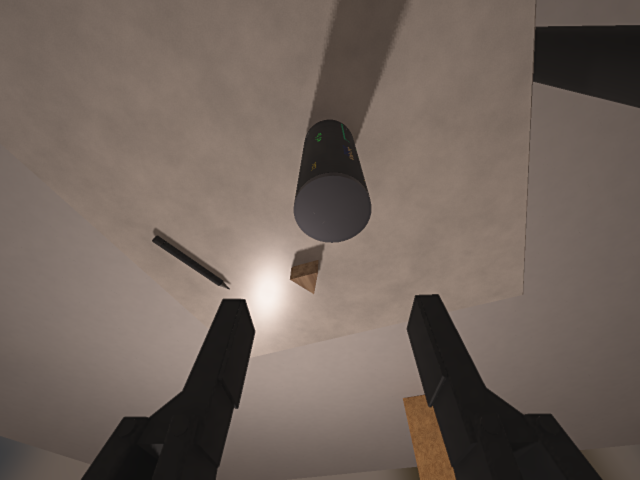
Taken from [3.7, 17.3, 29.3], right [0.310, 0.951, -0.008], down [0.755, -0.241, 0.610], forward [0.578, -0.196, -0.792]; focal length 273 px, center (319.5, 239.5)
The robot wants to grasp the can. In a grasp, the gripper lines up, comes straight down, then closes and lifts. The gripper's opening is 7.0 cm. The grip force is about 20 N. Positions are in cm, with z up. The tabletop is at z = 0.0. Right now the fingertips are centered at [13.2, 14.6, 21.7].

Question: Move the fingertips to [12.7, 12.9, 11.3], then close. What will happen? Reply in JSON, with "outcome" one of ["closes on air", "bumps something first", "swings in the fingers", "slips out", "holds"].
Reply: {"outcome": "bumps something first"}
